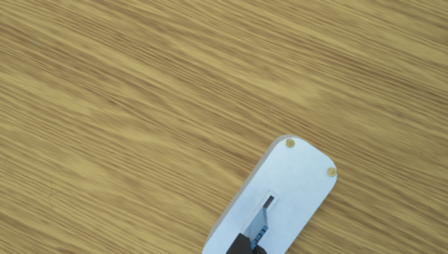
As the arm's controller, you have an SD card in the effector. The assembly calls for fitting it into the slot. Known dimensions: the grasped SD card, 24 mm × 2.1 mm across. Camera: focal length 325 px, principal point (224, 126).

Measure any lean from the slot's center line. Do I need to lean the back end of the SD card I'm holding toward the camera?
No.
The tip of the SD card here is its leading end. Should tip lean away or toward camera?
toward
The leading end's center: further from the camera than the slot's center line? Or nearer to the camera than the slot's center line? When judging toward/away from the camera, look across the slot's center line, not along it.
further
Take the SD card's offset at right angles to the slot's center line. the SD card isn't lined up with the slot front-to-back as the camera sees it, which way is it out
back, away from the camera
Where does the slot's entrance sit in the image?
(259, 215)
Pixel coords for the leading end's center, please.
(250, 226)
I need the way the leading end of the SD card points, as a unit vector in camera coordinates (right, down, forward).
[0.10, 0.00, 1.00]
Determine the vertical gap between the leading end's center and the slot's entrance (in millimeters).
5.2
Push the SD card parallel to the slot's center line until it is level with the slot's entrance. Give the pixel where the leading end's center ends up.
(250, 223)
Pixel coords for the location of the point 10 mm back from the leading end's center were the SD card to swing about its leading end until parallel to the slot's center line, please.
(250, 234)
